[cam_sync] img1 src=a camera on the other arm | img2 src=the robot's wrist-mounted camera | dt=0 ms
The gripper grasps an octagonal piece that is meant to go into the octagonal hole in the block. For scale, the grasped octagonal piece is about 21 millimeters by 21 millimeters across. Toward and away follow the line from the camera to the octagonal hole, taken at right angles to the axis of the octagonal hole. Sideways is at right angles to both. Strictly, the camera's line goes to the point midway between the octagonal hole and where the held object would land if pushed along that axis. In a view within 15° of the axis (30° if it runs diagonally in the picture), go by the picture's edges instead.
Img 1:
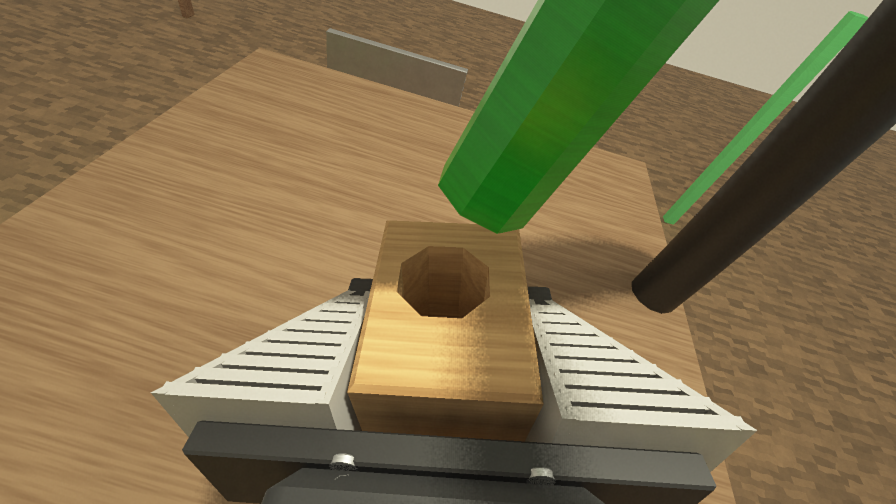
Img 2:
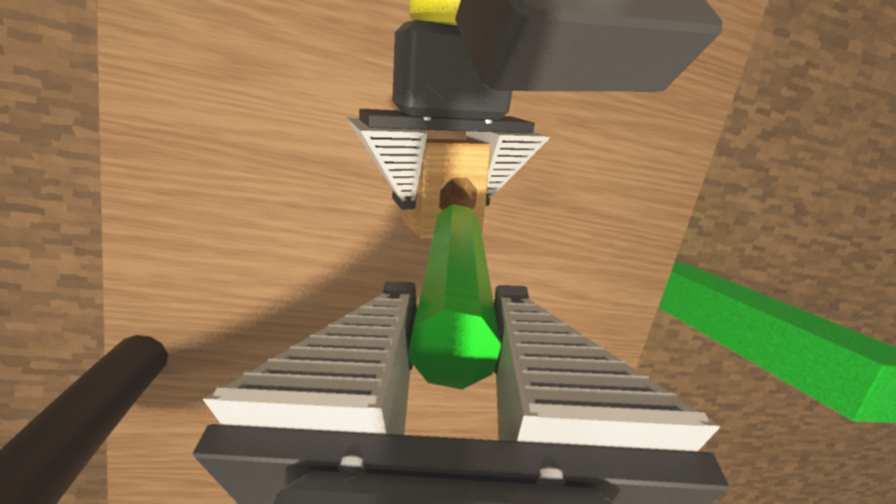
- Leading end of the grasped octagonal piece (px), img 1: (482,196)
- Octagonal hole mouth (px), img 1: (444,279)
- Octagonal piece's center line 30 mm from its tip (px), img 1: (569,71)
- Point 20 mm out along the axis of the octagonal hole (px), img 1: (445,215)
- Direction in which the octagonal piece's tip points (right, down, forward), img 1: [-0.42, 0.63, 0.65]
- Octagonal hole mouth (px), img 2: (458,198)
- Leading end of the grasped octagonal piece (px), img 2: (457,226)
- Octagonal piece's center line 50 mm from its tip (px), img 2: (455,266)
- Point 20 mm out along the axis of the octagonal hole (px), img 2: (475,206)
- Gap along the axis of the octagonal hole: 17.3 mm
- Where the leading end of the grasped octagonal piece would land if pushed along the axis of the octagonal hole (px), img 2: (443,217)
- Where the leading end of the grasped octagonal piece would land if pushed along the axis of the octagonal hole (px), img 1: (476,249)

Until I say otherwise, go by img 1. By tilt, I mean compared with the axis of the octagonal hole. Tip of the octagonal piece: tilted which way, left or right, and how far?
25° to the left

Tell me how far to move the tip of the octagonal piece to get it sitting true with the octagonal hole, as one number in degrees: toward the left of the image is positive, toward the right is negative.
-25°

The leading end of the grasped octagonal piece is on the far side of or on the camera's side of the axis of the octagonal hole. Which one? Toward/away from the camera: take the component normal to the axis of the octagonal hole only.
Far side

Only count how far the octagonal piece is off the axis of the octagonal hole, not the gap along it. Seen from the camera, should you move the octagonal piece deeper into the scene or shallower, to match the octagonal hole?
Shallower

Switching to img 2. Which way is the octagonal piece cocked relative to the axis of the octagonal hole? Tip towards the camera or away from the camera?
Away

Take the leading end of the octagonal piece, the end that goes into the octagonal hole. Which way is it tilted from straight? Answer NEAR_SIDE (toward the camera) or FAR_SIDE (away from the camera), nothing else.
FAR_SIDE
